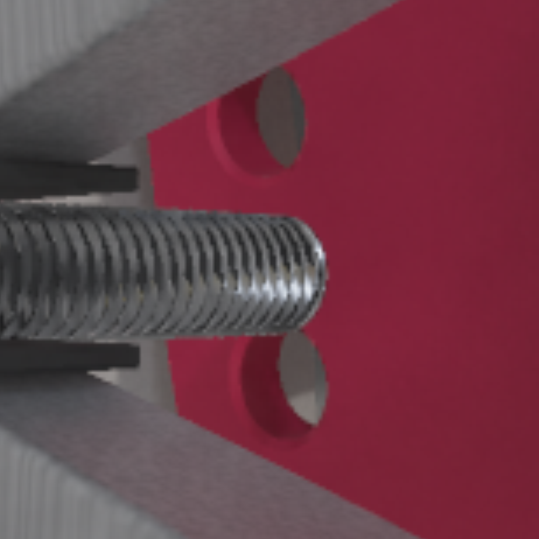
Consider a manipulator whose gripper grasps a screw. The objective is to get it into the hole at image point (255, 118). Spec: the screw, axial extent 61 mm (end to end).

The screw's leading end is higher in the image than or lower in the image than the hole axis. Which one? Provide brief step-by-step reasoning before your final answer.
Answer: Tip at [285, 274], hole at [255, 118]
Gap along the axis ≈ 8.6 mm
Pushed straight in, it lands at [341, 262]
Its miss has a component of 155.1 px toward the bottom of the picture
Scale that way ≈ 11.36 px/mm
Offset = 155.1 / 11.36 = 13.7 mm
So: Lower

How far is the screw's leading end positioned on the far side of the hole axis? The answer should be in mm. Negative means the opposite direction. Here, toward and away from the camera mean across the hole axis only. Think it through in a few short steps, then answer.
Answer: Tip at [285, 274], hole at [255, 118]
Gap along the axis ≈ 8.6 mm
Pushed straight in, it lands at [341, 262]
Its miss has a component of 64.4 px nearer to the camera
Scale that way ≈ 8.39 px/mm
Offset = 64.4 / 8.39 = 7.7 mm
So: -7.7

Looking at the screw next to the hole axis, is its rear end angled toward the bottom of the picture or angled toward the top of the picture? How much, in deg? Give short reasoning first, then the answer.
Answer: Tip at [285, 274]
30 mm back along its center line: [34, 272]
If it were straight, that would be at [34, 327]
The difference has a component of 54.4 px toward the top of the picture
At about 14.3 px/mm, that's 54.4 / 14.3 = 3.8 mm
Its rear end leans asin(3.8 / 30) = 7° that way, so its tip points toward the bottom of the picture
So: Up, 7°

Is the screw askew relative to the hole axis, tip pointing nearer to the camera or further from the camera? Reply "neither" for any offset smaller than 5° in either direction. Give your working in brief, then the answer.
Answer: If it were straight, the screw would be seen about 38° from end-on
It's seen about 37° from end-on
Its rear end leans 38 - 37 = 1° nearer to the camera, so its tip points further from the camera
So: neither

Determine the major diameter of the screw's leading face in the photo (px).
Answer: 116 px

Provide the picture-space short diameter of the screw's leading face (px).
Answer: 85 px

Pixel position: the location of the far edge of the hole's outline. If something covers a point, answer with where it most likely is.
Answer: [213, 127]

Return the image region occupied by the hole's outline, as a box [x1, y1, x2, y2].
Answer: [212, 58, 300, 178]

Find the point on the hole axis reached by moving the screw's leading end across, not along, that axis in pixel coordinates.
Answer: [197, 124]
